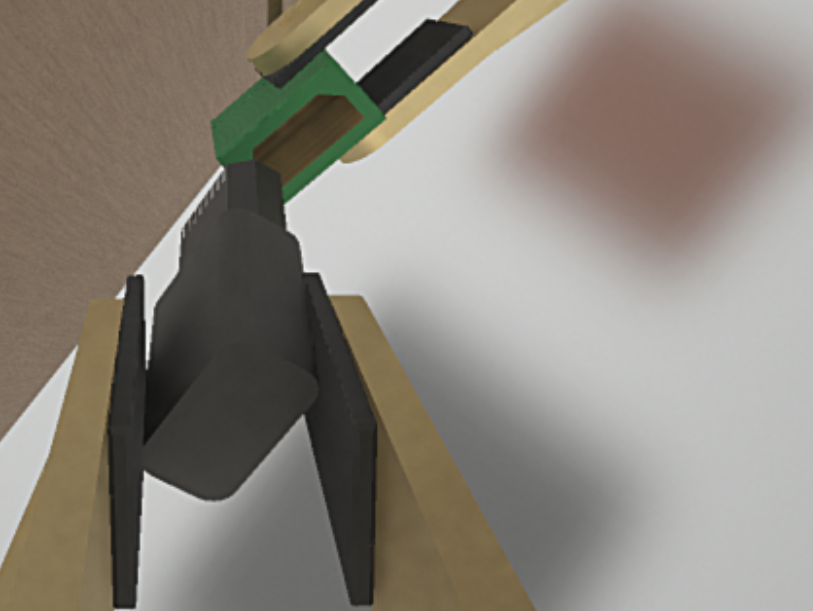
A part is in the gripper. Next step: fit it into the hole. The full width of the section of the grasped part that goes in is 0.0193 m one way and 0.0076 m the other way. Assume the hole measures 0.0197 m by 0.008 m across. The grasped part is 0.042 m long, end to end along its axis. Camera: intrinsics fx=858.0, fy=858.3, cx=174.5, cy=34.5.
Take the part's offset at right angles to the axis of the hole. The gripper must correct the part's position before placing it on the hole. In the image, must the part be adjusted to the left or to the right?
To the right

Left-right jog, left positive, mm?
-14.7 mm

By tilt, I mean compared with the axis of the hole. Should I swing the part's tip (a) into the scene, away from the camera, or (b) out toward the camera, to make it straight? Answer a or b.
a

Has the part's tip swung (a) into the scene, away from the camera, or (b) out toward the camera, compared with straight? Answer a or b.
b

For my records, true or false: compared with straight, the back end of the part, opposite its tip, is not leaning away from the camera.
False

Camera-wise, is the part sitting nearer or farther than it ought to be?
farther

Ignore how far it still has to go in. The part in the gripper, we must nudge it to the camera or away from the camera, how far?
To the camera, 4.2 mm.

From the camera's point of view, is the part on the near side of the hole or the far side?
The far side.

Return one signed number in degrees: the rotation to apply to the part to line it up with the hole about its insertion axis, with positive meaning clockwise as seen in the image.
18

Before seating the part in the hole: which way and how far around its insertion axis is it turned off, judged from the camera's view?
counterclockwise 18°

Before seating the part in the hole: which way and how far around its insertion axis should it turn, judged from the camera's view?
clockwise 18°

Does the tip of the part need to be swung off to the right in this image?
No.

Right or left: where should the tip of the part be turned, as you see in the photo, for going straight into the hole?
left
